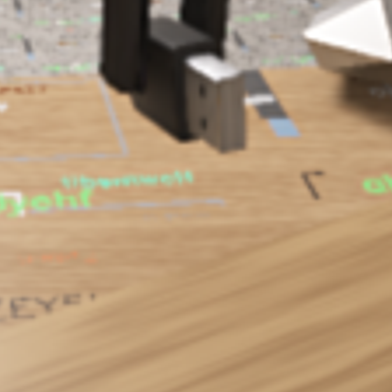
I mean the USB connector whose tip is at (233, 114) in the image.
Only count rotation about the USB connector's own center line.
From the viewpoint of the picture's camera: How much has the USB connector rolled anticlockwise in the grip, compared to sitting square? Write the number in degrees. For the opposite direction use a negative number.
8

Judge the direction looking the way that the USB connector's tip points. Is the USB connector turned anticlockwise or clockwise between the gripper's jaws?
Clockwise
